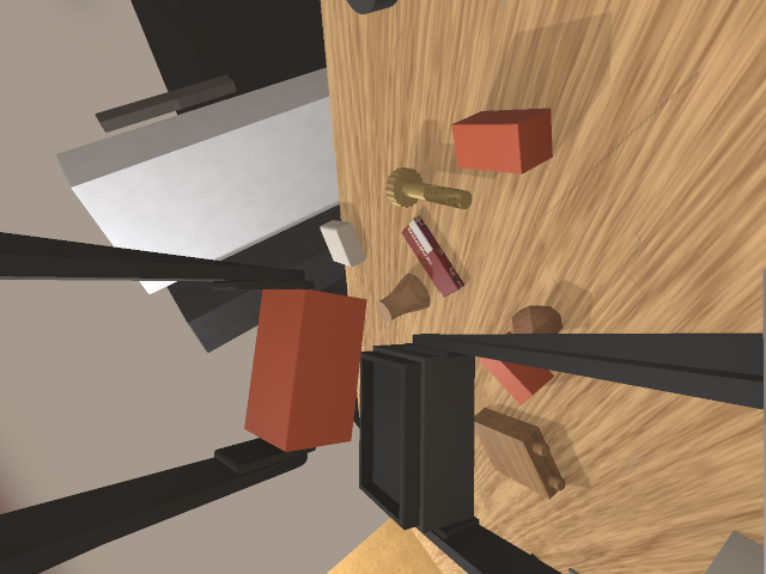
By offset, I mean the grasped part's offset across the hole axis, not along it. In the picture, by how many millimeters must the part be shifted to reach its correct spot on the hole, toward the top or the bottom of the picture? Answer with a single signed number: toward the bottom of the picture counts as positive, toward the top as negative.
+20.6 mm

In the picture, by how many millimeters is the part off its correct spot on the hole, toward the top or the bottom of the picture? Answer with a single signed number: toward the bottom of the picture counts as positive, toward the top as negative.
-20.6 mm

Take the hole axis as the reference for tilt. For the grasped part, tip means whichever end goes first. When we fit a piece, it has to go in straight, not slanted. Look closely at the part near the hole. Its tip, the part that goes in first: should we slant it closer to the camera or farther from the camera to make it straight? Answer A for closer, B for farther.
A

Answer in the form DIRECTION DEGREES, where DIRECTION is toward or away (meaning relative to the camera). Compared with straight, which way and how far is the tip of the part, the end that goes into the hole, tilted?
away 17

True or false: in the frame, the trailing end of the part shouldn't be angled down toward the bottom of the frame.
False

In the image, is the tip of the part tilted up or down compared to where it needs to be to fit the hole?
down

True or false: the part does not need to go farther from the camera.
False

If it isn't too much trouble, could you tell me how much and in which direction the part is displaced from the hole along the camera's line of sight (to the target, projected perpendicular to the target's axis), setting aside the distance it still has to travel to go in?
6.7 mm toward the camera
